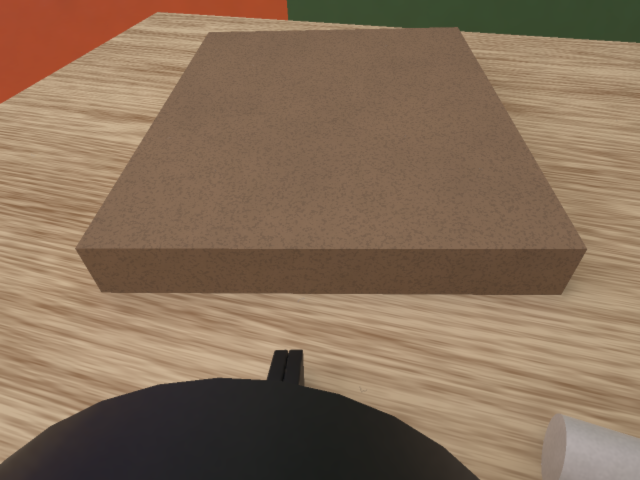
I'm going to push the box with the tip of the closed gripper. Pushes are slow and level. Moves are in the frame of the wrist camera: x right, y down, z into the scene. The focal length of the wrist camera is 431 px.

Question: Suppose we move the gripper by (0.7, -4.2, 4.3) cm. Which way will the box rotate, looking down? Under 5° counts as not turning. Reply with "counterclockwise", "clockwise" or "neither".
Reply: neither

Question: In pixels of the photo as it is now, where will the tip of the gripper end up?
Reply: (317, 219)

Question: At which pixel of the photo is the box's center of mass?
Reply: (329, 122)

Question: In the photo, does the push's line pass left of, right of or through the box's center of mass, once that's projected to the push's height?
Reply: Through it
